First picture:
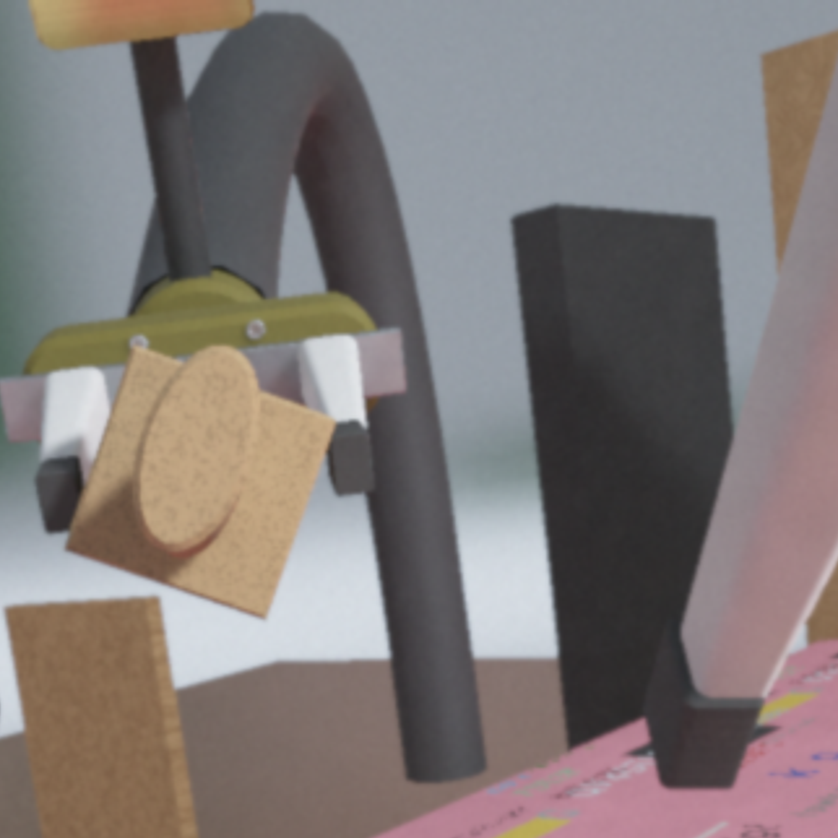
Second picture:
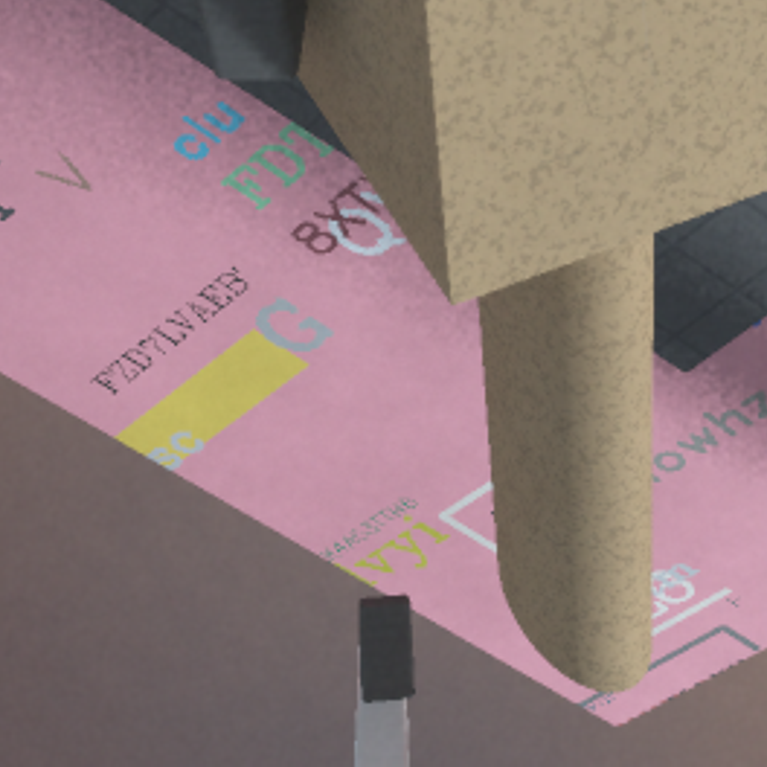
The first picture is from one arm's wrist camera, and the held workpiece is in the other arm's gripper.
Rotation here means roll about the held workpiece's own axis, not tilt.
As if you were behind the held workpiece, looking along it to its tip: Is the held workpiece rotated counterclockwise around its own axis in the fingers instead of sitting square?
yes

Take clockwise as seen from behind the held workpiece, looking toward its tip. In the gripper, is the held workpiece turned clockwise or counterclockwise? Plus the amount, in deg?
counterclockwise, 27 deg

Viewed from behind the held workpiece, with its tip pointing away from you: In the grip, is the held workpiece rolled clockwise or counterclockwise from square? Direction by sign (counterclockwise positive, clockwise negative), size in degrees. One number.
27

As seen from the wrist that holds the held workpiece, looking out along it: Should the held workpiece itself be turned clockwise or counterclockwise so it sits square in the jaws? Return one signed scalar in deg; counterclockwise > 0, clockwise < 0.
-27
